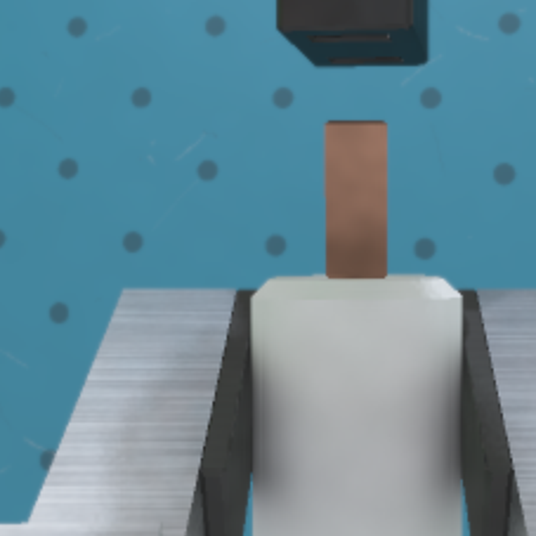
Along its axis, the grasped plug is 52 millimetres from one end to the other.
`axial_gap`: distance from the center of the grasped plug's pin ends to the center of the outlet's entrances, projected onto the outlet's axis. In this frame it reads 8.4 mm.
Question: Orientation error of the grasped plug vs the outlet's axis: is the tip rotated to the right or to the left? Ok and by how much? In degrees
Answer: 0°
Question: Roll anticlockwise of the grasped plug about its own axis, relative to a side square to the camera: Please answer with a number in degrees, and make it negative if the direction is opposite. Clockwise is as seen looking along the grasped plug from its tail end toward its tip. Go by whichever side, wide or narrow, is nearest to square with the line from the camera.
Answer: 0
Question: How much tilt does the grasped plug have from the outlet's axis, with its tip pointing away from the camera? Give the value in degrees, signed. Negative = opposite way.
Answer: 0
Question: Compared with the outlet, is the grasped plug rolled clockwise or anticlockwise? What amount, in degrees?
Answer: 8° clockwise
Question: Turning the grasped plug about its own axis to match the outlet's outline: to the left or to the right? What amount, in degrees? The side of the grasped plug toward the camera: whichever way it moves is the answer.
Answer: 8° left
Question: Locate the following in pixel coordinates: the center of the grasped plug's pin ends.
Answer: (356, 127)
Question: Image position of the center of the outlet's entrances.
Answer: (358, 49)
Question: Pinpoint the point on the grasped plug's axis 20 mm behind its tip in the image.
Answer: (356, 312)
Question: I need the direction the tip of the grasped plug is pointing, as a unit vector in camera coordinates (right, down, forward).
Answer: [0.00, -1.00, -0.04]
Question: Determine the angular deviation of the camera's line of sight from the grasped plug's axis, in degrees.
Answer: 84
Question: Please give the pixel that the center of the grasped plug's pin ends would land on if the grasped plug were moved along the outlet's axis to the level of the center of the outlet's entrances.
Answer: (356, 49)
